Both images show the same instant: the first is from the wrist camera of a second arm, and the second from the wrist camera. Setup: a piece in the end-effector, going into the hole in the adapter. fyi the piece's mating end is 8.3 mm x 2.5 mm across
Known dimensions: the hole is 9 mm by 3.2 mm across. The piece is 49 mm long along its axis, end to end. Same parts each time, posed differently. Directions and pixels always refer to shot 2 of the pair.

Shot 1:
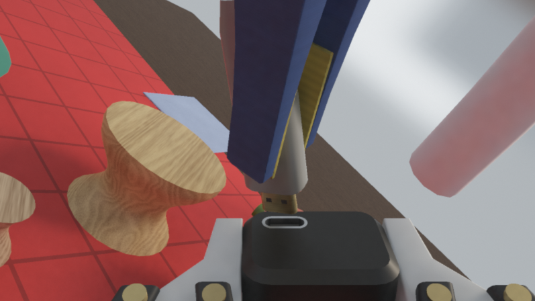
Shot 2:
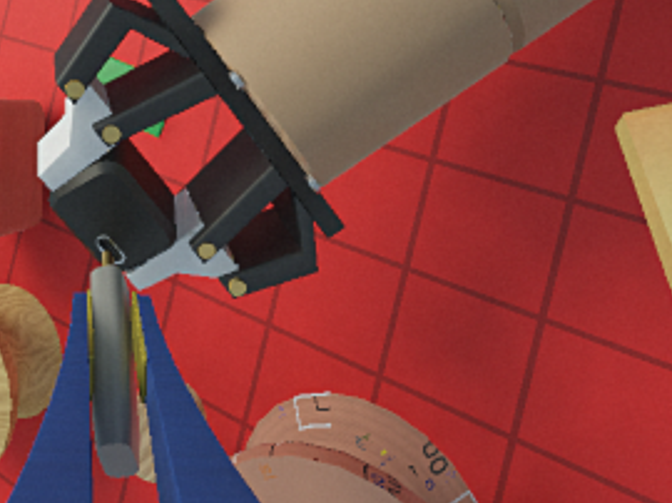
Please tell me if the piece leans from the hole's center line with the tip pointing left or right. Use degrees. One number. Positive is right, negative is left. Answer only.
-6

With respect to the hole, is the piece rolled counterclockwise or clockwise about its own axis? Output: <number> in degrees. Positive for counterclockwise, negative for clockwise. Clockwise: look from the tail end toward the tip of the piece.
-23

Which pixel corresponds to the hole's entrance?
[110, 249]

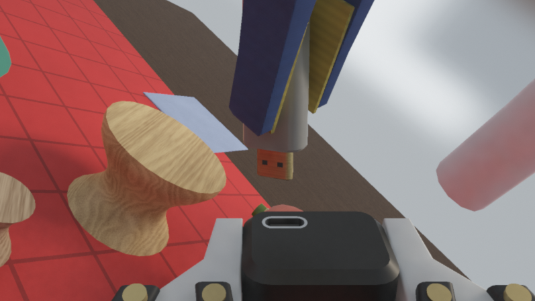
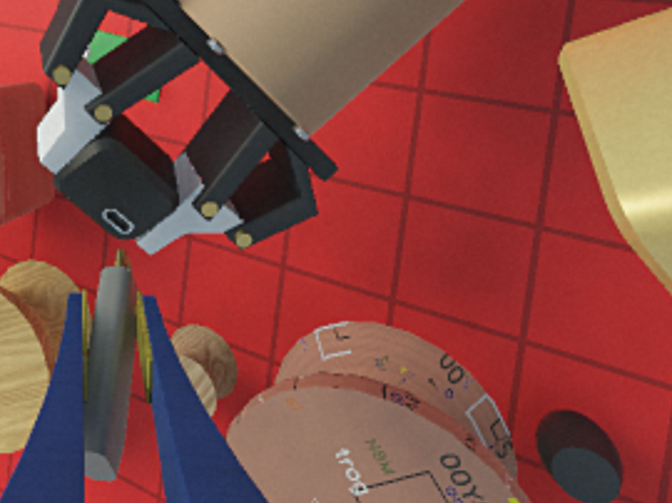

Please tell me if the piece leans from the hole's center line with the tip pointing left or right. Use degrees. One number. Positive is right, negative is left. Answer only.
8

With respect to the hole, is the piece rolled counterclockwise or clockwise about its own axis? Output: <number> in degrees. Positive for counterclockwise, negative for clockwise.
-28

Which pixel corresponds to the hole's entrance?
[118, 220]

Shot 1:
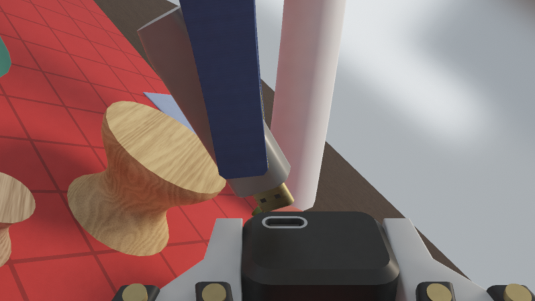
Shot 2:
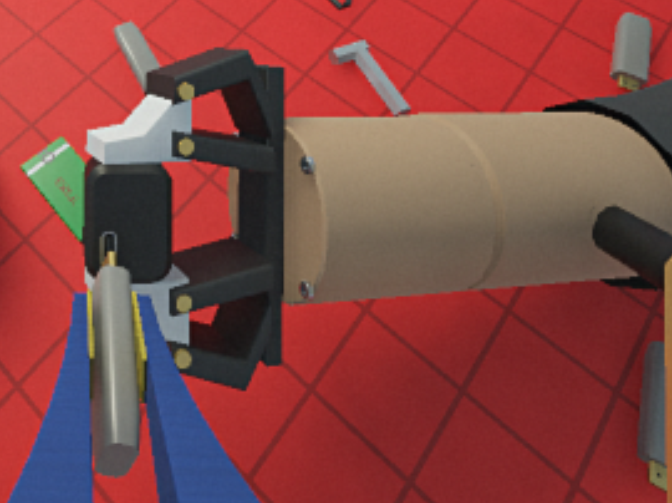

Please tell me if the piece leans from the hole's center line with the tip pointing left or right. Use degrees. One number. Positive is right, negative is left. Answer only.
8

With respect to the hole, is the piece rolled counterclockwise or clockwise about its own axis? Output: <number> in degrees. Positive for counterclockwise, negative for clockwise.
-15

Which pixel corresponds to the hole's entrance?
[109, 250]

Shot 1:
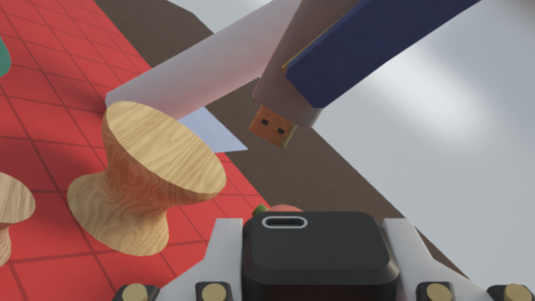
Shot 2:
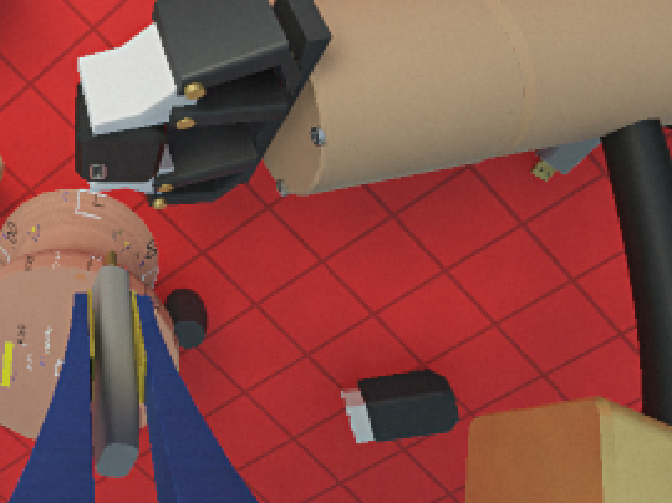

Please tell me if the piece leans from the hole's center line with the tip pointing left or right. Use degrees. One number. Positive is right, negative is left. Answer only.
-1

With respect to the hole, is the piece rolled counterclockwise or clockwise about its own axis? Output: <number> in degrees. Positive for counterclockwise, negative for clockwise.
-13

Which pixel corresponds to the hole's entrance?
[97, 172]

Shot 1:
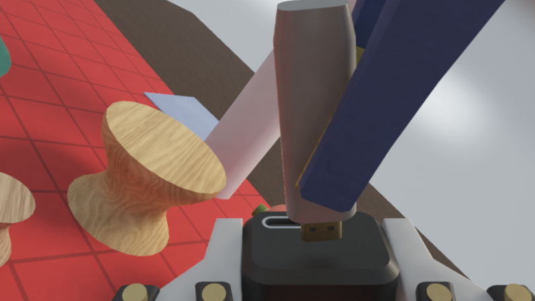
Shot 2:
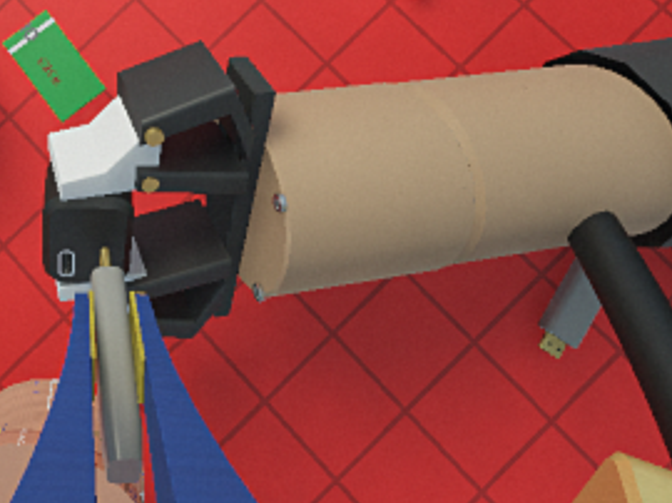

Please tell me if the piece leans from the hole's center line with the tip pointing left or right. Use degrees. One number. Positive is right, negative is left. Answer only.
-3

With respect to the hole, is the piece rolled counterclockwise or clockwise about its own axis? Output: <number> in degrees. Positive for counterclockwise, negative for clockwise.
0

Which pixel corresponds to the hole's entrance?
[66, 263]

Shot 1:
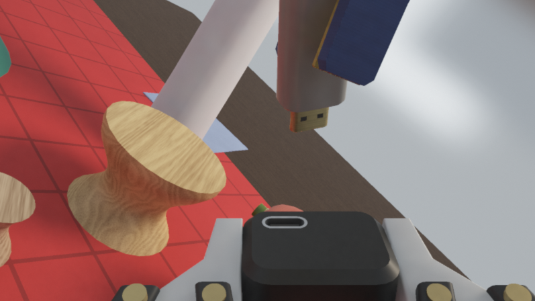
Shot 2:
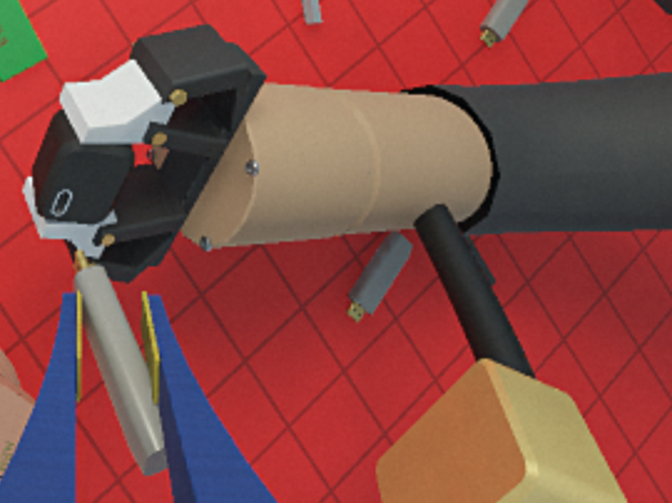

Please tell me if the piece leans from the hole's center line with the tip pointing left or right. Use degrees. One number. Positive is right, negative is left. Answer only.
-10

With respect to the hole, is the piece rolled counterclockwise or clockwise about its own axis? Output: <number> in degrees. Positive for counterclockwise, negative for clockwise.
18

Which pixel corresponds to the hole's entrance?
[61, 202]
